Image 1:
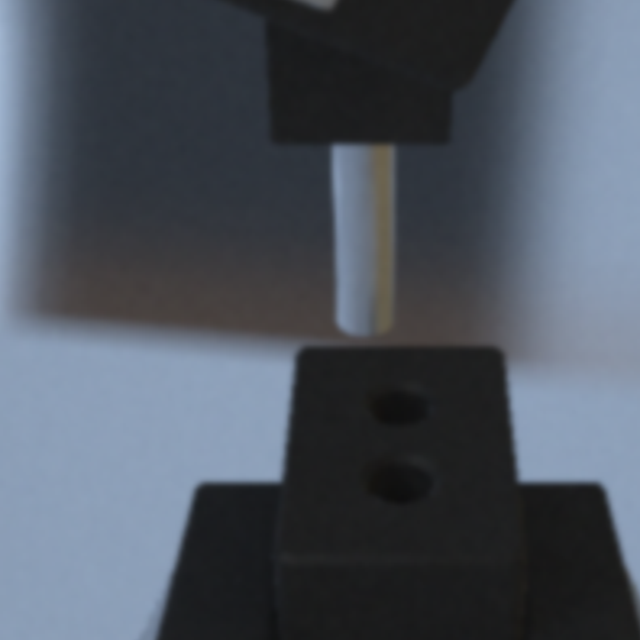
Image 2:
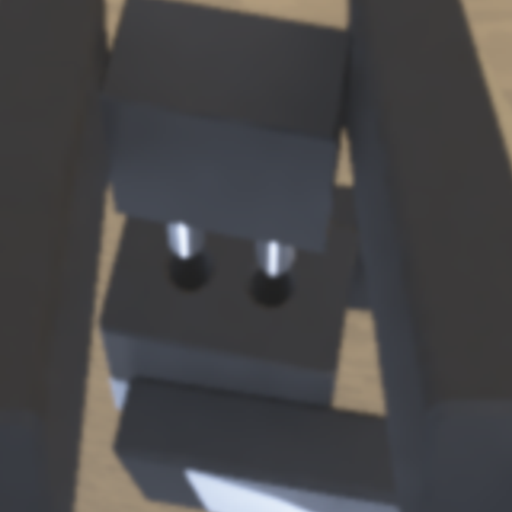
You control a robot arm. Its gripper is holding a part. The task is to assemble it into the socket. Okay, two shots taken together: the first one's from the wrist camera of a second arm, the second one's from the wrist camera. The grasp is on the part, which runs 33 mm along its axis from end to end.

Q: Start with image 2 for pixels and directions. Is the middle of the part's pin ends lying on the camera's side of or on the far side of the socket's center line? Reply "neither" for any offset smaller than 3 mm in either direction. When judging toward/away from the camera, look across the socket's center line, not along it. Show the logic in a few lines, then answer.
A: Image 2: tip at (231, 247), socket at (230, 276)
Image 1: tip at (367, 285), socket at (400, 439)
Let g be the gap along the axis, d the offset away from image 2's camera, and s the offset to the right in image 2
s ≈ 0.1 mm
In image 2 it looks 2.4 mm out along the axis: 0.36 g + 0.93 d = 2.4
In image 1 it looks 9.1 mm out along the axis: 0.8 g + 0.13 d - 0.59 s = 9.1
Solving: g = 11.8 mm, d = -2.0 mm
=> neither
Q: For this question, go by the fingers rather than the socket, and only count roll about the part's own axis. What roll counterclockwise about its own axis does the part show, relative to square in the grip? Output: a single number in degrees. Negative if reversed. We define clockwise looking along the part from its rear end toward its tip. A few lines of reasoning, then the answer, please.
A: Across its tip, its midline runs from (170, 235) to (292, 259)
Square in the fingers, that would run from (169, 248) to (293, 246)
So it's rolled about 13° clockwise
=> -13
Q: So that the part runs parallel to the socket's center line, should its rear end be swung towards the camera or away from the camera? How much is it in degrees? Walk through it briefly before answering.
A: Tip at (231, 247)
30 mm back along its center line: (227, 81)
If it were straight, that would be at (227, 81)
The difference has a component of 0.7 px away from the camera
At about 12.37 px/mm, that's 0.7 / 12.37 = 0.1 mm
Its rear end leans asin(0.1 / 30) = 0° that way
=> 0 degrees
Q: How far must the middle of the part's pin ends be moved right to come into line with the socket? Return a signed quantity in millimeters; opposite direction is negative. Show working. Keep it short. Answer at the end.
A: Tip at (231, 247), socket at (230, 276)
Gap along the axis ≈ 11.9 mm
Pushed straight in, it lands at (232, 297)
Its miss has a component of 1.3 px right
Scale that way ≈ 10.48 px/mm
Offset = 1.3 / 10.48 = 0.1 mm
=> -0.1
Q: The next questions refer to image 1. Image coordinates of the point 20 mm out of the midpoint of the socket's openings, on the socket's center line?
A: (400, 159)
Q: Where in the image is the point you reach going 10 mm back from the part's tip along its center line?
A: (365, 132)
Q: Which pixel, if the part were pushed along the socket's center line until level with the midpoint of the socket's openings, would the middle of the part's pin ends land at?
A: (369, 444)
